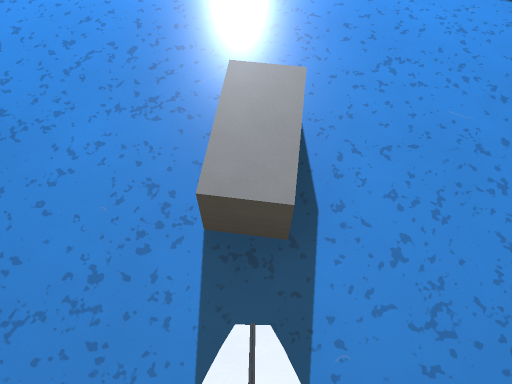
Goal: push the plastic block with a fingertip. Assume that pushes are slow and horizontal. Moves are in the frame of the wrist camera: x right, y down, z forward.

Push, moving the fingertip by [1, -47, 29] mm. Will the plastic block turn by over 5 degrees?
No

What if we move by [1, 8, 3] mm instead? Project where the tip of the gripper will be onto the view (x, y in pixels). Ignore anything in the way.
[256, 360]
